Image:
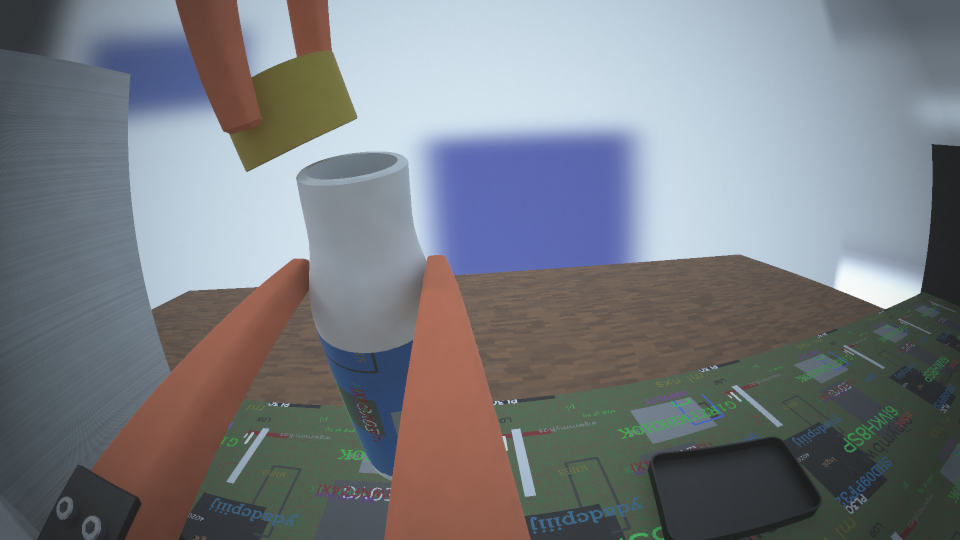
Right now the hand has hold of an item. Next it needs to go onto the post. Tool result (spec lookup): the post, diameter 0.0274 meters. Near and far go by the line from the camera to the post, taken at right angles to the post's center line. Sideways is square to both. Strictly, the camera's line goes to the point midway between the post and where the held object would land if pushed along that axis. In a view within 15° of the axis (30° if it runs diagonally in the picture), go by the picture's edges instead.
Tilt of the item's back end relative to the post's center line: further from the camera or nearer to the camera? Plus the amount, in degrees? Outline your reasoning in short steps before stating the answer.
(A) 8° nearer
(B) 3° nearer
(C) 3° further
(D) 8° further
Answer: If it were straight, the item would be seen about 81° from end-on
It's seen about 89° from end-on
Its back end leans 89 - 81 = 8° further from the camera, so its leading end points nearer to the camera
Final answer: D

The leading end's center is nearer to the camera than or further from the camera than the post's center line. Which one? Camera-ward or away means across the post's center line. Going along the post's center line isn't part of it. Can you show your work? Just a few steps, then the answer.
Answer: Leading end at [301, 143], post at [351, 164]
Gap along the axis ≈ 4.9 mm
Pushed straight on, it lands at [304, 160]
Its miss has a component of 12.2 px further from the camera
Scale that way ≈ 0.85 px/mm
Offset = 12.2 / 0.85 = 14.4 mm
Final answer: further

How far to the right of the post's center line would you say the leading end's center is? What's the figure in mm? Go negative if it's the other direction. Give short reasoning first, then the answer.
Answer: Leading end at [301, 143], post at [351, 164]
Gap along the axis ≈ 4.9 mm
Pushed straight on, it lands at [304, 160]
Its miss has a component of 46.3 px to the left
Scale that way ≈ 3.86 px/mm
Offset = 46.3 / 3.86 = 12.0 mm
Final answer: -12.0

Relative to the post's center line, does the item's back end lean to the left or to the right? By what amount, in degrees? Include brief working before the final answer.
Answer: Leading end at [301, 143]
10 mm back along its center line: [287, 110]
If it were straight, that would be at [296, 107]
The difference has a component of 9.6 px to the left
At about 3.71 px/mm, that's 9.6 / 3.71 = 2.6 mm
Its back end leans asin(2.6 / 10) = 15° that way, so its leading end points to the right
Final answer: left, 15°

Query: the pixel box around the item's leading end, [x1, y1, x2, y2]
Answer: [246, 118, 357, 172]

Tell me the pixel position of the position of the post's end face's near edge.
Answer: [357, 178]

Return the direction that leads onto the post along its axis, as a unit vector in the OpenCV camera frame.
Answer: [0.01, 0.86, 0.51]

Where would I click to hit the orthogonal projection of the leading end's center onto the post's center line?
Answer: [349, 144]
